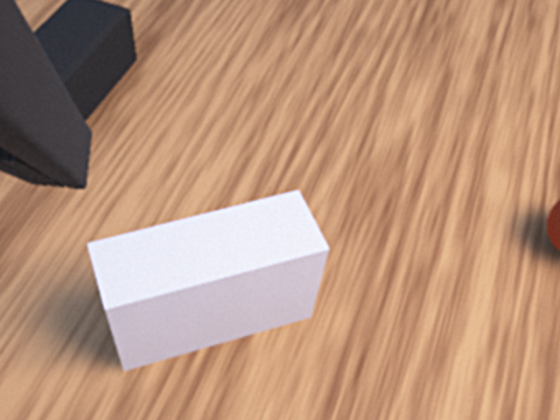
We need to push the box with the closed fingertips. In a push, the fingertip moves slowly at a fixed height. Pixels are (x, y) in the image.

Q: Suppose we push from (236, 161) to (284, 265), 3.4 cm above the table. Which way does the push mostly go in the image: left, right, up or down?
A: down

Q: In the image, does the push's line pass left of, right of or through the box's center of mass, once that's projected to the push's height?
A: Right of it

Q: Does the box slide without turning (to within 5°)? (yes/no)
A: no
